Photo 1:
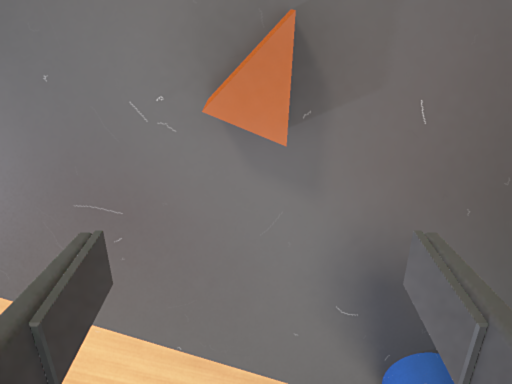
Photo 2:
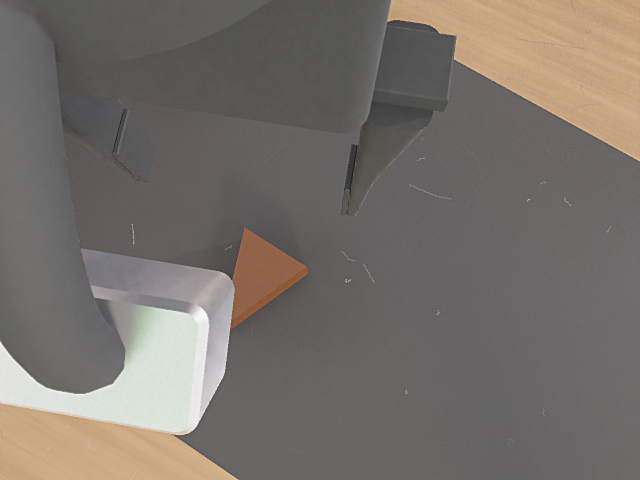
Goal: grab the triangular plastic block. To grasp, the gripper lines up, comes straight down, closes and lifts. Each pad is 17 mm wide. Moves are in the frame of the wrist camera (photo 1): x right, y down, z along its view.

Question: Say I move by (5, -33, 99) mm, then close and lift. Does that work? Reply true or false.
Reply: false

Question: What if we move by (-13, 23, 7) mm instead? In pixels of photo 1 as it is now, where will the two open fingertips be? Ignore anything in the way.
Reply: (73, 335) and (354, 336)

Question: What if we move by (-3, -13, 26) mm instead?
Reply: (128, 204) and (368, 204)
